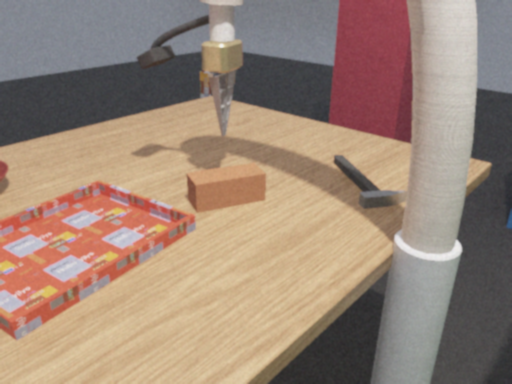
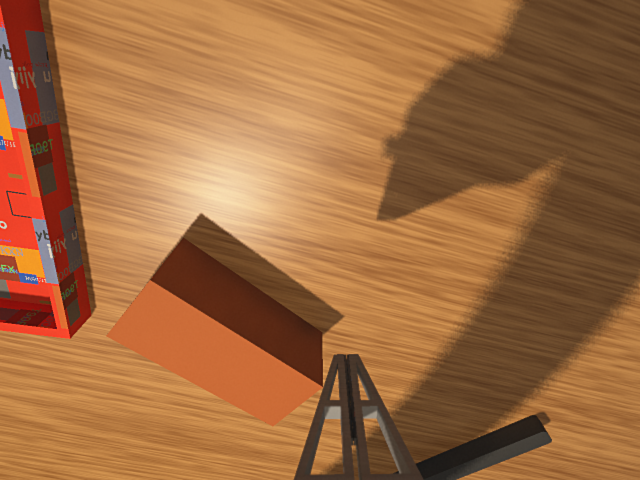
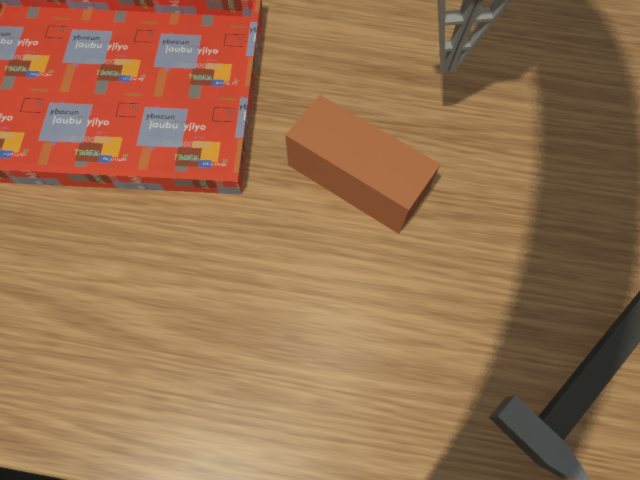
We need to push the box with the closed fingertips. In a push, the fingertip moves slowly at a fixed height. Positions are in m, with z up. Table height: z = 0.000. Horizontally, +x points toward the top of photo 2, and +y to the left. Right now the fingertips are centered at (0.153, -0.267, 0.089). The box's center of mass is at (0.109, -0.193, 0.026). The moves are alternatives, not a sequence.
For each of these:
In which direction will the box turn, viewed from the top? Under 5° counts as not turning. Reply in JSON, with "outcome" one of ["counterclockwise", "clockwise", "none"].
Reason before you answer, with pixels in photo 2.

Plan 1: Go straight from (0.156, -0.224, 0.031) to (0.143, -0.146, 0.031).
Center of mass: (229, 333)
Path: (268, 280) to (145, 298)
Looking along the push, its line passes 0.041 m right of the center of mass.
Pushing on the right turns it counterclockwise.
Answer: {"outcome": "counterclockwise"}

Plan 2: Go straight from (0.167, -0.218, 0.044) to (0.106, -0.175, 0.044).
Center of mass: (229, 333)
Path: (254, 277) to (194, 358)
Looking along the push, its line passes 0.013 m right of the center of mass.
Pushing on the right turns it counterclockwise.
Answer: {"outcome": "counterclockwise"}

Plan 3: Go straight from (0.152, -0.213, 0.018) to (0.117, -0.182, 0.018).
Center of mass: (229, 333)
Path: (255, 274) to (214, 317)
Looking along the push, its line passes 0.013 m right of the center of mass.
Pushing on the right turns it counterclockwise.
Answer: {"outcome": "counterclockwise"}

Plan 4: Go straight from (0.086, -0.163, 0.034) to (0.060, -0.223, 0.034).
Center of mass: (229, 333)
Path: (186, 368) to (275, 394)
Looking along the push, its line passes 0.033 m right of the center of mass.
Pushing on the right turns it counterclockwise.
Answer: {"outcome": "counterclockwise"}

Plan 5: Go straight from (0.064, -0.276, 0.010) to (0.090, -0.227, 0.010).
Center of mass: (229, 333)
Path: (346, 364) to (282, 339)
Looking along the push, its line passes 0.001 m left of the center of mass.
That leaves almost no lever to turn it.
Answer: {"outcome": "none"}
